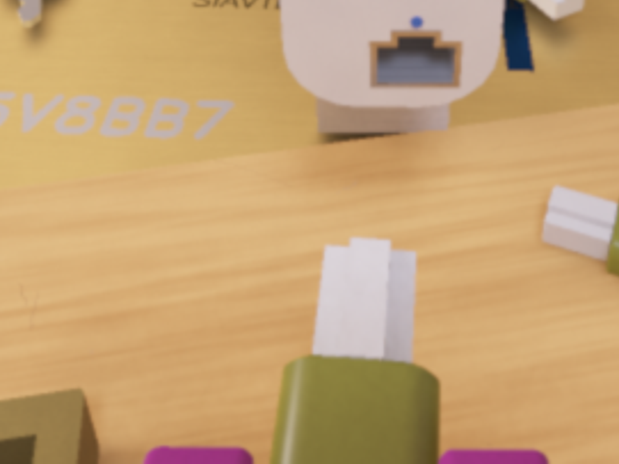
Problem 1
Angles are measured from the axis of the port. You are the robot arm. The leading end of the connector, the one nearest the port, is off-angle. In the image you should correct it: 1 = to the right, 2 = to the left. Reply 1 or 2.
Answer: 2
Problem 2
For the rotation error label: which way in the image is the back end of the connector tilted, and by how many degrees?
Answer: Left, 5°
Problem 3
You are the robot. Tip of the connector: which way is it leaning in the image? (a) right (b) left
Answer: a
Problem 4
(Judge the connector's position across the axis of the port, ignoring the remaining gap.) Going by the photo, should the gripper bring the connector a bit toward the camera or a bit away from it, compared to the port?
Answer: A bit toward the camera, 5.4 mm.
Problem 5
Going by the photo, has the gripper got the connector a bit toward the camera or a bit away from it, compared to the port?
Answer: A bit away from the camera, 5.4 mm.
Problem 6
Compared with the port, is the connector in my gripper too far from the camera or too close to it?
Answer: It's too far from the camera.
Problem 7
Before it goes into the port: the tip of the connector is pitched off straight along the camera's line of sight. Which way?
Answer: Toward the lens
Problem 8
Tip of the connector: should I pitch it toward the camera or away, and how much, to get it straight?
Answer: Away, 8°
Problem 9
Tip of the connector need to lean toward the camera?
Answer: No
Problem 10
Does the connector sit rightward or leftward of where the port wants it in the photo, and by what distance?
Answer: Leftward, 7.4 mm
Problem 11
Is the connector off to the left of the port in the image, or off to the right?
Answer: It's off to the left.
